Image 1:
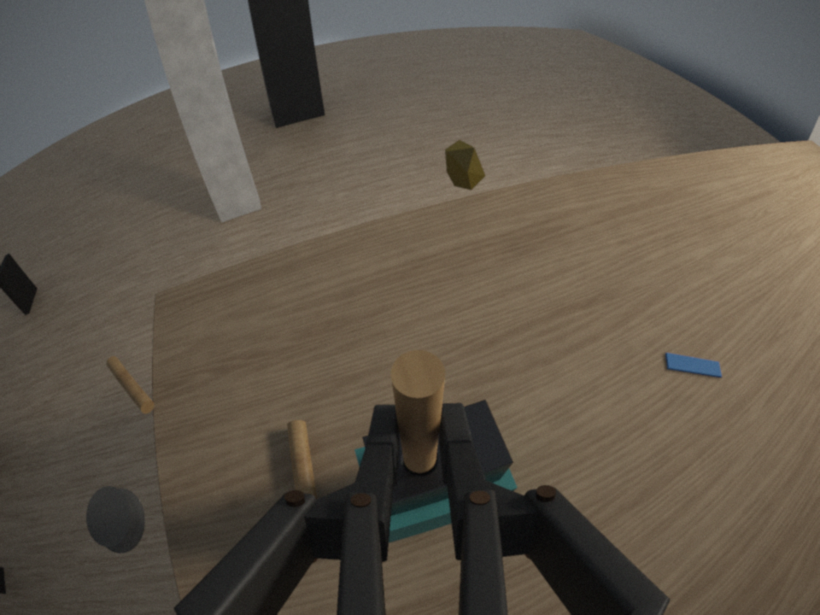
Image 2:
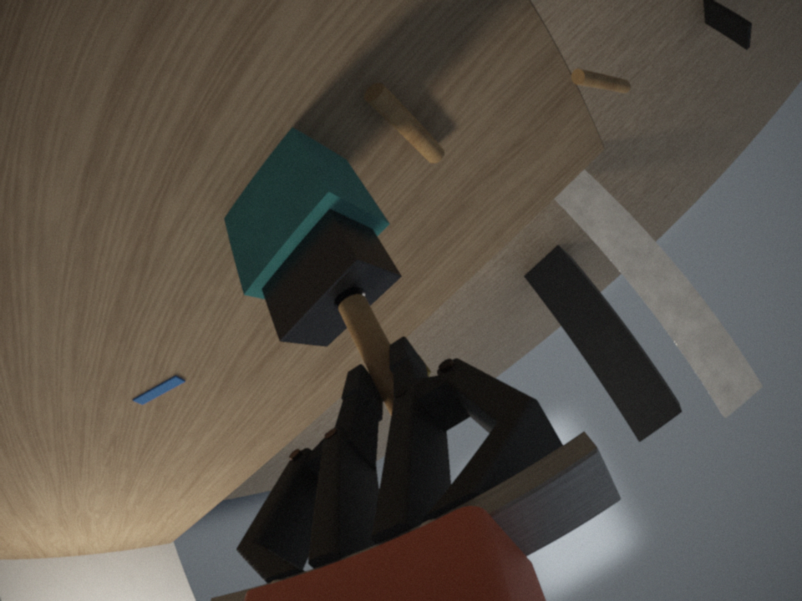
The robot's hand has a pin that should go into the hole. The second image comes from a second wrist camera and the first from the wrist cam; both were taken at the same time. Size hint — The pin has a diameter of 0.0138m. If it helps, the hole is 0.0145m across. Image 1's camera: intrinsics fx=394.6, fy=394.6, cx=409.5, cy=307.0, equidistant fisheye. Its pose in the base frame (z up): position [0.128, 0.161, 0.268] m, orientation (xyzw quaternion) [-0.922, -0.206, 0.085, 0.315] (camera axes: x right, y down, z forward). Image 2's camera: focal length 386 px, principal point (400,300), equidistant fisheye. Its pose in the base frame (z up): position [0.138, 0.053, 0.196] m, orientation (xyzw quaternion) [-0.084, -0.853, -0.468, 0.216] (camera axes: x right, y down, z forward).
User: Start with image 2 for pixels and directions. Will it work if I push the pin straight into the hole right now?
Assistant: Yes. It's lined up and straight, so guide it straight in.
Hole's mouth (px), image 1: (419,459)
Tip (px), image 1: (419,457)
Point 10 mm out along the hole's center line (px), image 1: (419,452)
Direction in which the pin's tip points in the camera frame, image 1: [0.03, 0.61, 0.79]
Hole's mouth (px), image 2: (349,298)
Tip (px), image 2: (352,303)
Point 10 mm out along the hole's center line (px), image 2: (357,315)
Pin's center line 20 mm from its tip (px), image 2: (369,338)
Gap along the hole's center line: 3.4 mm
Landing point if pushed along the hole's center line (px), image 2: (349,298)
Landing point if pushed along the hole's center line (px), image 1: (419,459)
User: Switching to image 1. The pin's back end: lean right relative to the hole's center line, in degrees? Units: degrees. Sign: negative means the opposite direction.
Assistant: 0
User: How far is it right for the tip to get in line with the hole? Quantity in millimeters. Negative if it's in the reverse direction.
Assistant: -0.1
